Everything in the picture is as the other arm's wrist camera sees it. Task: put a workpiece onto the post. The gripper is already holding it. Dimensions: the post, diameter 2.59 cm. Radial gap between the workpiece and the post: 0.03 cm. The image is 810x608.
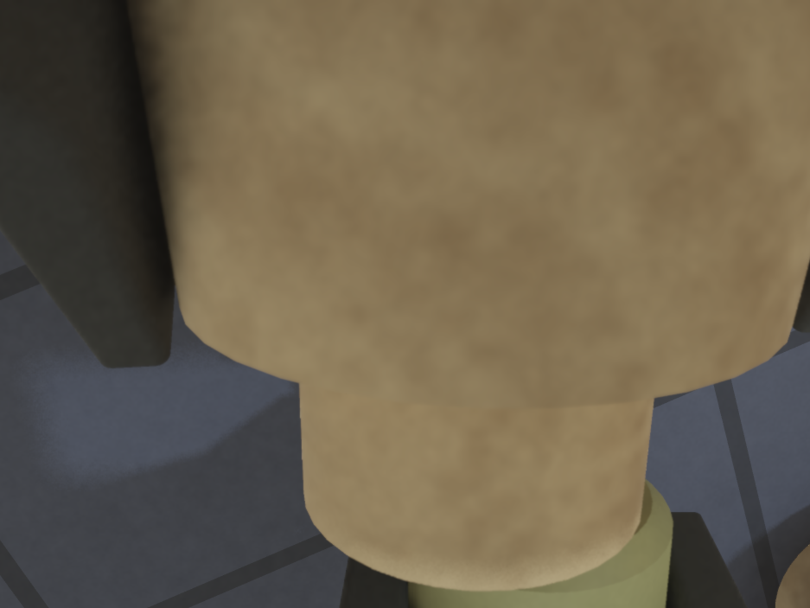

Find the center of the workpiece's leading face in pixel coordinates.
[470, 485]

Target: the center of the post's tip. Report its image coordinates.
[535, 488]

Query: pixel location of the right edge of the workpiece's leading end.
[639, 497]

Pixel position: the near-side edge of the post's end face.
[539, 557]

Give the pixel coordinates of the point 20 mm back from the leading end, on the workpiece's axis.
[477, 288]

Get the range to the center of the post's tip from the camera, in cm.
8.2 cm

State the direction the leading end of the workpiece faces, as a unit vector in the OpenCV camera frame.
[0.00, 0.95, 0.32]

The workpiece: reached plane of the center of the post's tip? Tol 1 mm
yes

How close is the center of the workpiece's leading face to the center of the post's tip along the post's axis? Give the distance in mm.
0.6 mm

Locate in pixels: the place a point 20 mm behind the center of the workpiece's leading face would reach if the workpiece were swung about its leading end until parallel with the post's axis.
[470, 289]

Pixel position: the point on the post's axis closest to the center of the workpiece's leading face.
[536, 482]

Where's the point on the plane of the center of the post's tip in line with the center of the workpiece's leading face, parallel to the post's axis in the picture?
[470, 491]

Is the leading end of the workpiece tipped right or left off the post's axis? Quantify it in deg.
2° left

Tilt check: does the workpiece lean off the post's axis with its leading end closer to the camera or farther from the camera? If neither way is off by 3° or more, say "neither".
neither

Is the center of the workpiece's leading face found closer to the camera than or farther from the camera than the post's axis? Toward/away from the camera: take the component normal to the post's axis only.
closer

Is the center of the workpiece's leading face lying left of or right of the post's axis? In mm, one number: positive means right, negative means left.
-6.3

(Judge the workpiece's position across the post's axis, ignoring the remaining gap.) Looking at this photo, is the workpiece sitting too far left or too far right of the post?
It's sitting too far left.
